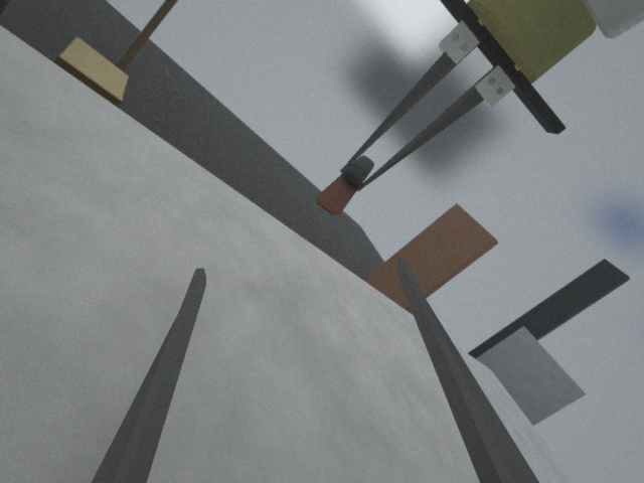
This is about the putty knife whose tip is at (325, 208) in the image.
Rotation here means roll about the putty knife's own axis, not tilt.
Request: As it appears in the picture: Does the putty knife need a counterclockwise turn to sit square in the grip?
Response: No
